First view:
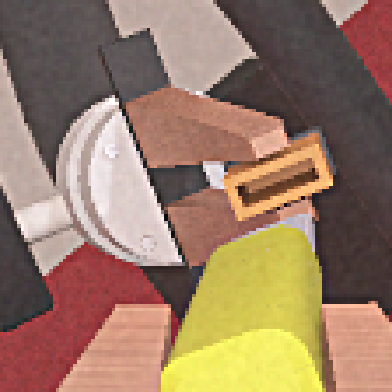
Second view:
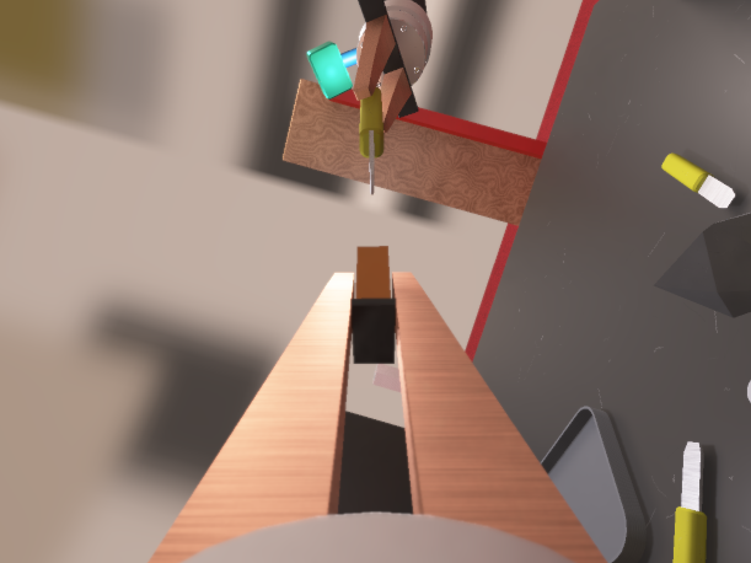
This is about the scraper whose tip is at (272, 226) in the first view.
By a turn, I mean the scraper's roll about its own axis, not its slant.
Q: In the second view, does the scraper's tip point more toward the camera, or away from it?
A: Toward
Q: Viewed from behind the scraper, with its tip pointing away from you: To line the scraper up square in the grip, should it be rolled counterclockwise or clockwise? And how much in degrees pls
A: Clockwise, 21 degrees
